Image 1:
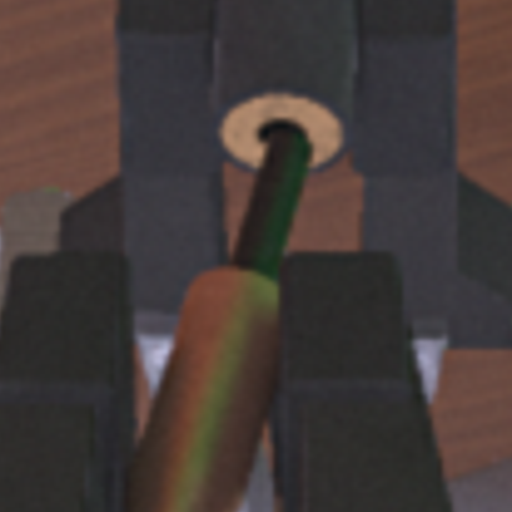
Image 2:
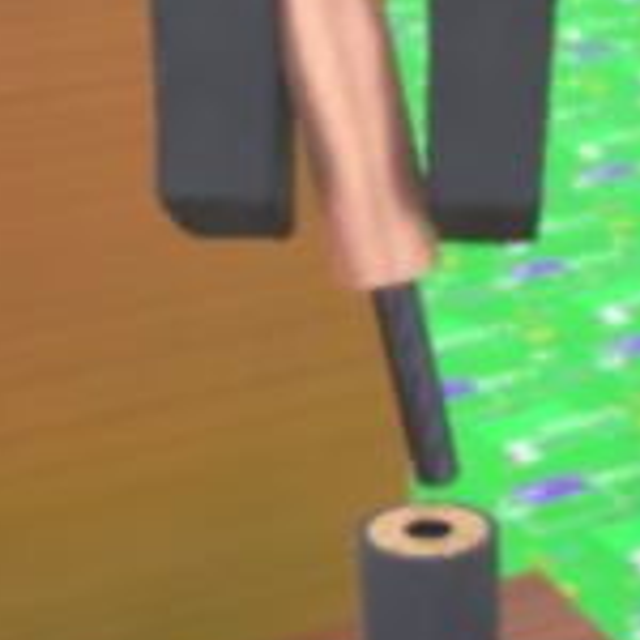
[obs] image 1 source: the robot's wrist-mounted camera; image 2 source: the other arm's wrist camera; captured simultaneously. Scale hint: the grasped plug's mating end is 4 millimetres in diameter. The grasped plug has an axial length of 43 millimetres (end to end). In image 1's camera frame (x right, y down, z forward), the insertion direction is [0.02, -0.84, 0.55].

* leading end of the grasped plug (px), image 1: [292, 142]
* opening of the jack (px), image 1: [281, 134]
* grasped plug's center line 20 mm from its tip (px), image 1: [236, 324]
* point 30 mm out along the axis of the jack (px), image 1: [271, 436]
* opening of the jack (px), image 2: [428, 529]
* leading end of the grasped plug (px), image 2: [439, 482]
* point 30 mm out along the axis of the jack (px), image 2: [415, 167]
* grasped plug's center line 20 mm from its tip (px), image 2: [384, 247]
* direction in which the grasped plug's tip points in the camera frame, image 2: [0.20, 0.87, 0.45]
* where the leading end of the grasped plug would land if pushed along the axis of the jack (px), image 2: [440, 515]
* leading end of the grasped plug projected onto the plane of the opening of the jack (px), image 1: [293, 113]

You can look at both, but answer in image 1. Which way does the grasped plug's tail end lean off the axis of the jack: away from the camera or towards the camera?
towards

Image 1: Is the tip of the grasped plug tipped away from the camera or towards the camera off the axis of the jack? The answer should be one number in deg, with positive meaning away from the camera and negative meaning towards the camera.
5

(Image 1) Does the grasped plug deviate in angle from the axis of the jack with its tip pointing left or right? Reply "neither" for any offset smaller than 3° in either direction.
right

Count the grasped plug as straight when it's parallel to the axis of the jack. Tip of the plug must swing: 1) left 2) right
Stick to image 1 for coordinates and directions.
1

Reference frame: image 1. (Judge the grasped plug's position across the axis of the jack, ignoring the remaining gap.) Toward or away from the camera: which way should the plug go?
Away from the camera

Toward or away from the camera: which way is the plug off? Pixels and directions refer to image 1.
Toward the camera

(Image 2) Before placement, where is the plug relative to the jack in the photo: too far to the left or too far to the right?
It's too far to the right.

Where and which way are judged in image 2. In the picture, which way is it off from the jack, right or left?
right

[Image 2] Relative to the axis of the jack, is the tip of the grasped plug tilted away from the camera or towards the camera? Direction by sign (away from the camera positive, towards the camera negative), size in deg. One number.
-5

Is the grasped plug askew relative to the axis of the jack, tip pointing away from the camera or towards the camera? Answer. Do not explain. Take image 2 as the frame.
towards
